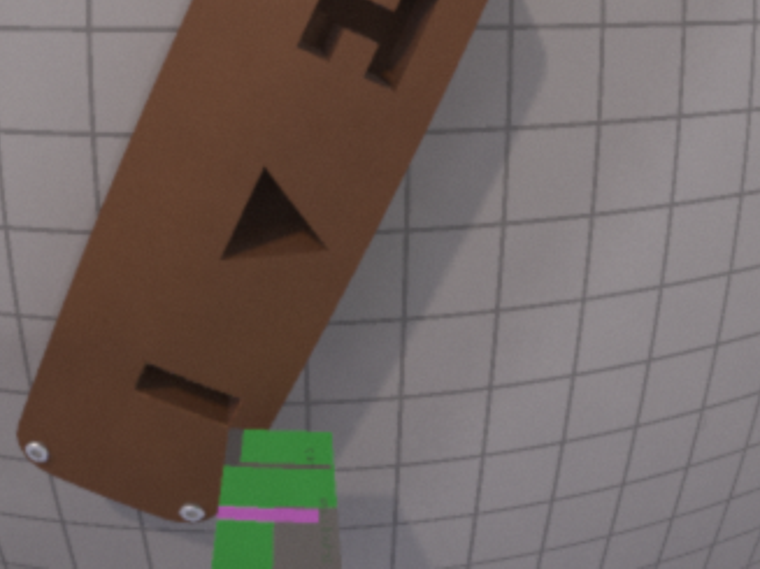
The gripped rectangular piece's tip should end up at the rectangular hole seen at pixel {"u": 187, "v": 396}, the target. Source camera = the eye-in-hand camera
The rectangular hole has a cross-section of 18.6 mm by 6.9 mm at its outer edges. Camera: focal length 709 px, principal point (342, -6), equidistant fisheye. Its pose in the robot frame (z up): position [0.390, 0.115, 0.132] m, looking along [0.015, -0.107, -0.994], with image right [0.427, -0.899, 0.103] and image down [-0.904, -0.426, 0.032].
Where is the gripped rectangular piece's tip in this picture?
(280, 443)
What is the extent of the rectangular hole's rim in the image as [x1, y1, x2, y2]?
[134, 364, 241, 426]
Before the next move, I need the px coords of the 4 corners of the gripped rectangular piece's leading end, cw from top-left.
(228, 428), (331, 431), (330, 457), (230, 454)
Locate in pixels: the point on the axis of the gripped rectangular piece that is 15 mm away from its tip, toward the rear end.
(278, 499)
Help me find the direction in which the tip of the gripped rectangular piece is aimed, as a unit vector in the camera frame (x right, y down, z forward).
[-0.06, -0.08, 1.00]
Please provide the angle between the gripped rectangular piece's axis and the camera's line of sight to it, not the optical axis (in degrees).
41
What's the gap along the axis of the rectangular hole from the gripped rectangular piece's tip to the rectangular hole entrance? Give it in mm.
6.2 mm
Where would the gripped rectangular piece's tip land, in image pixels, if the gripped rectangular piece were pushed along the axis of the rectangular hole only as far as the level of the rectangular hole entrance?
(279, 424)
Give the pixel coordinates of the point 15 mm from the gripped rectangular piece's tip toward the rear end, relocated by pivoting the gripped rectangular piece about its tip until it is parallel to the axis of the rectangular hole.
(282, 496)
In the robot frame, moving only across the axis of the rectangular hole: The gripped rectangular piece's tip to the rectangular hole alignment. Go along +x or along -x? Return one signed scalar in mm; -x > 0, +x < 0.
1.0
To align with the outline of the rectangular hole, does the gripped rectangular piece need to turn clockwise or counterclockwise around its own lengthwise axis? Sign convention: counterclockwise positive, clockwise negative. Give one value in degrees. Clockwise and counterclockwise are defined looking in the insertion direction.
-23
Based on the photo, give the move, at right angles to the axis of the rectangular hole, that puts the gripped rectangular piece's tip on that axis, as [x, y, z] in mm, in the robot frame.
[-1.0, 17.9, 0.0]
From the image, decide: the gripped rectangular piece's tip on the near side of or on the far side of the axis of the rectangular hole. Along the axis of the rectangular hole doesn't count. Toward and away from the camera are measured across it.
far side
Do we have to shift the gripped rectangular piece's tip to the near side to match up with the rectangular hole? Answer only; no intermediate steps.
yes
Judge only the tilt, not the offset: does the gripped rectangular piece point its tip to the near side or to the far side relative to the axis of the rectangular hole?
near side
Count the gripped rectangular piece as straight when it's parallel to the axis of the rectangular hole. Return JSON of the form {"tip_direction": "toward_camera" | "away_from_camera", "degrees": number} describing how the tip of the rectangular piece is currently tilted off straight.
{"tip_direction": "toward_camera", "degrees": 3}
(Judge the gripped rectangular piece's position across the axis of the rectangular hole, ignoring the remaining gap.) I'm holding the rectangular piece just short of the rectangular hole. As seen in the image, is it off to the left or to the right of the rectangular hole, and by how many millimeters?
To the right, 17.3 mm
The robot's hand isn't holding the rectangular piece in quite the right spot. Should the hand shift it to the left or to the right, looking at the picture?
It should shift it to the left.
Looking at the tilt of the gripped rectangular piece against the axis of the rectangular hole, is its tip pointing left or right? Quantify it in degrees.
2 degrees right
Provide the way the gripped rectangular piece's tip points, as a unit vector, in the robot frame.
[0.06, -0.02, -1.00]
